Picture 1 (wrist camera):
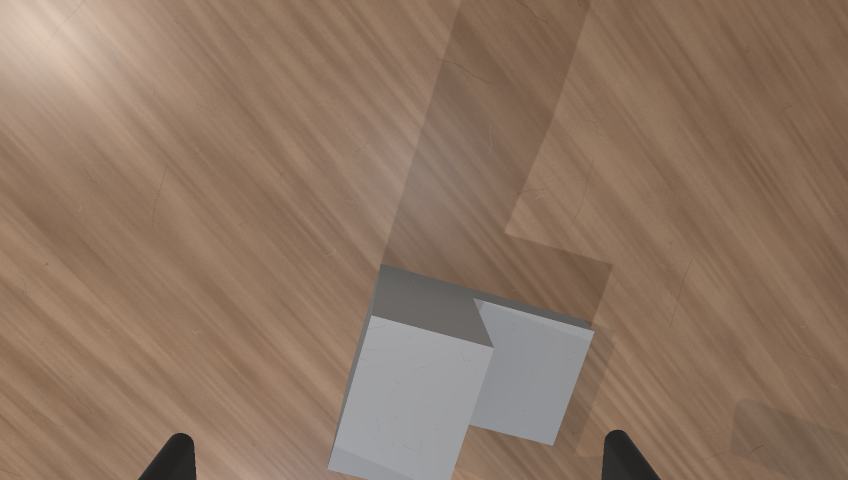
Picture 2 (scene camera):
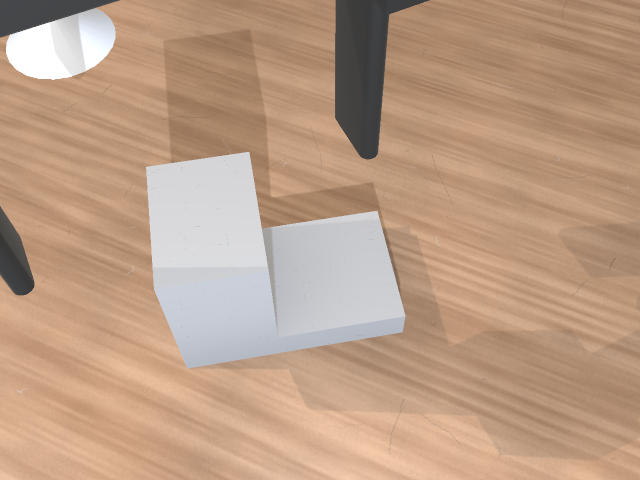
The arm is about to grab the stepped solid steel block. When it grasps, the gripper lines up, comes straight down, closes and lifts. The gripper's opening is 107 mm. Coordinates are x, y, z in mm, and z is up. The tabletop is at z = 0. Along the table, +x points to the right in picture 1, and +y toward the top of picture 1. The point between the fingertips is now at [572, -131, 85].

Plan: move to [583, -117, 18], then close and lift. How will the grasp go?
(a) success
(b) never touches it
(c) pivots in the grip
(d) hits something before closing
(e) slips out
c
